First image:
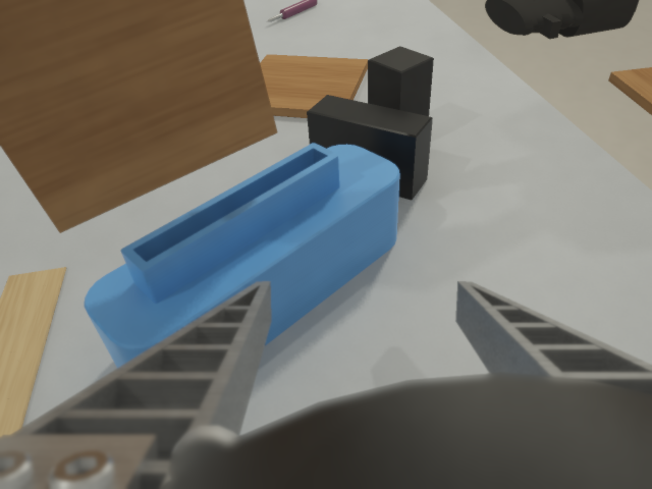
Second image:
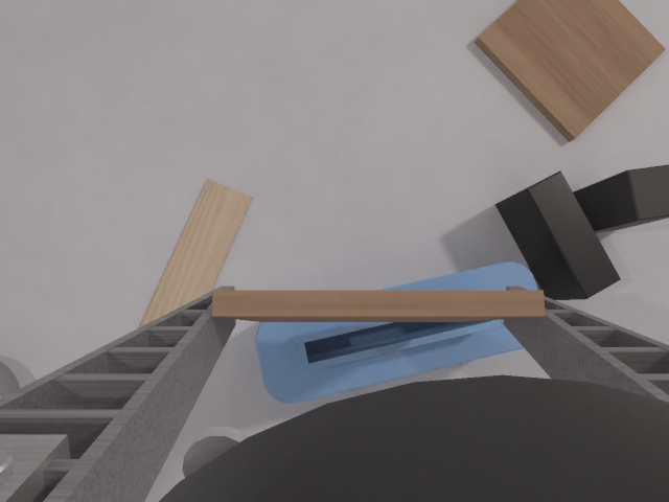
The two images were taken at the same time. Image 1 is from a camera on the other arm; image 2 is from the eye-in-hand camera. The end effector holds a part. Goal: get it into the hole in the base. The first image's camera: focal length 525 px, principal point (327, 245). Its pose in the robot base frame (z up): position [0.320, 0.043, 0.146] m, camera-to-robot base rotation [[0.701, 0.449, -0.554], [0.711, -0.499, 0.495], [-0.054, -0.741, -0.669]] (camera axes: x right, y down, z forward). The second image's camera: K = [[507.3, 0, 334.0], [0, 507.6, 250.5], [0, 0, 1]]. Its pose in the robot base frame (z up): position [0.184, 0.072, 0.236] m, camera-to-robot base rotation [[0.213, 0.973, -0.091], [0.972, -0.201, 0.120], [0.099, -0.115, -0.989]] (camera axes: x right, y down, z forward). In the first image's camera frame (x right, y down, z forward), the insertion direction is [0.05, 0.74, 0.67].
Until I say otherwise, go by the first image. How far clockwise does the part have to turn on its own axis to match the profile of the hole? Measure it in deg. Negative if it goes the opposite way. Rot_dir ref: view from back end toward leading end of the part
-12
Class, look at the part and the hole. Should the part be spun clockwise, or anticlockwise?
anticlockwise
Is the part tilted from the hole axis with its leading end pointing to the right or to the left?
right
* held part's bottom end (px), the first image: (173, 176)
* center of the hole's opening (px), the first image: (239, 198)
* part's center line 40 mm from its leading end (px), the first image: (116, 46)
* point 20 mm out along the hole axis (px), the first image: (228, 143)
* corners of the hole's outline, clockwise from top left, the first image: (132, 249), (313, 148), (328, 155), (146, 262)
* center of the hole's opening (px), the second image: (400, 331)
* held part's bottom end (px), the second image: (360, 314)
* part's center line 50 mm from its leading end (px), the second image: (370, 307)
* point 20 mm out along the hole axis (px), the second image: (413, 334)
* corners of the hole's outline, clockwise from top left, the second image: (304, 342), (487, 300), (492, 320), (308, 363)
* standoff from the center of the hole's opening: 12 mm
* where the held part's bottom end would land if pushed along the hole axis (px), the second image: (356, 313)
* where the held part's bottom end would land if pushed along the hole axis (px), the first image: (182, 207)
